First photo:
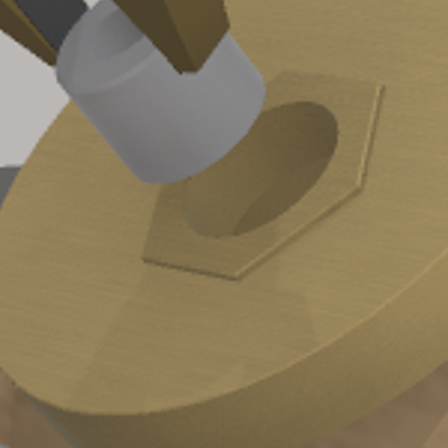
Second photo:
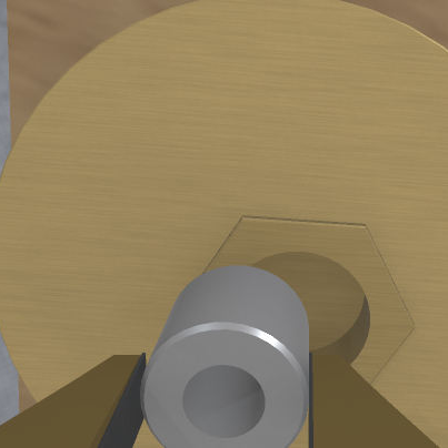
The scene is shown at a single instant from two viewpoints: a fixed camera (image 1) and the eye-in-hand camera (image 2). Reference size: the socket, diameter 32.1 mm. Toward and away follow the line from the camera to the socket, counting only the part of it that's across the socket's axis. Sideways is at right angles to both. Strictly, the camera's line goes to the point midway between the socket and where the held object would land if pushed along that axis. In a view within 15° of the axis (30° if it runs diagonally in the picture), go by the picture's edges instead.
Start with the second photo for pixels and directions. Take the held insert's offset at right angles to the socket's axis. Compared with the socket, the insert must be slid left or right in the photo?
Right

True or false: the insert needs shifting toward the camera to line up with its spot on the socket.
False
